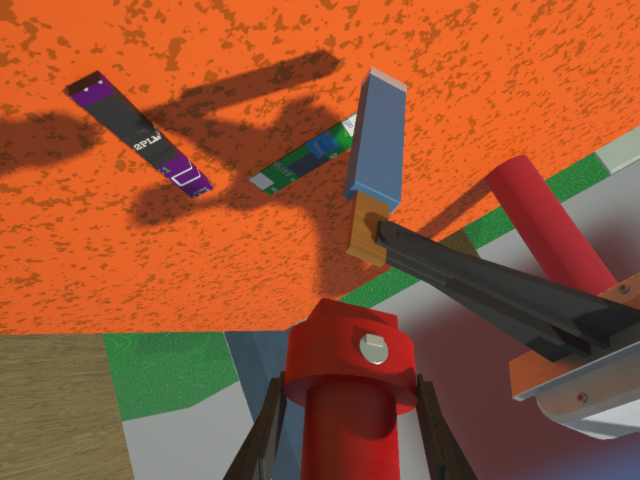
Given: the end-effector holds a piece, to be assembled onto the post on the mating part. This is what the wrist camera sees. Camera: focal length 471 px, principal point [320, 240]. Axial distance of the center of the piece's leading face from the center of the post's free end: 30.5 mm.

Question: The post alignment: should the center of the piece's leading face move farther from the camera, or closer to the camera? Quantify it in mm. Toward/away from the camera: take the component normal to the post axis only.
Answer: Farther, 4.6 mm
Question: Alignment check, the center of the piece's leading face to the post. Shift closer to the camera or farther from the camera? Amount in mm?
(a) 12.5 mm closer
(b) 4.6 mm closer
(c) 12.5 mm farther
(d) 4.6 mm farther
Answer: d
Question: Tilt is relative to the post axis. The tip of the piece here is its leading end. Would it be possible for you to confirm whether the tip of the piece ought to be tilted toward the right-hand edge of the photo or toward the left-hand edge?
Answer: It ought to be tilted toward the right-hand edge.
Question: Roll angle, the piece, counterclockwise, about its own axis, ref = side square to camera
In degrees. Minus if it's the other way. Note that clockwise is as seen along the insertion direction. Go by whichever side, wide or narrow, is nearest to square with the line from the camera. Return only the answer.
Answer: -23
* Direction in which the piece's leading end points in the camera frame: [0.05, -0.77, 0.63]
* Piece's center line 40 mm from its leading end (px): [350, 440]
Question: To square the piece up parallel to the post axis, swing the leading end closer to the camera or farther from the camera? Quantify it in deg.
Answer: Farther, 2 degrees
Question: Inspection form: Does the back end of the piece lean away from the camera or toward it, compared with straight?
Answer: The back end leans 2° away from the camera.
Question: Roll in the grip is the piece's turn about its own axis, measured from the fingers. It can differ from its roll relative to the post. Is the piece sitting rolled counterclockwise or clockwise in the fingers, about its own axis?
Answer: Clockwise
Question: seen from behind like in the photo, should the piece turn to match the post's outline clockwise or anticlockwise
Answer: clockwise
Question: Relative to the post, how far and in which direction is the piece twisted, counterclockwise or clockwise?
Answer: It's twisted 5° counterclockwise.
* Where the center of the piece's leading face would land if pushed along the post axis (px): [359, 248]
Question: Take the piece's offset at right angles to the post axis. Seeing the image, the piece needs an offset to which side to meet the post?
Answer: The right
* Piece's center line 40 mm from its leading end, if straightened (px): [337, 437]
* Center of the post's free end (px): [365, 257]
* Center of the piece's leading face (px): [351, 317]
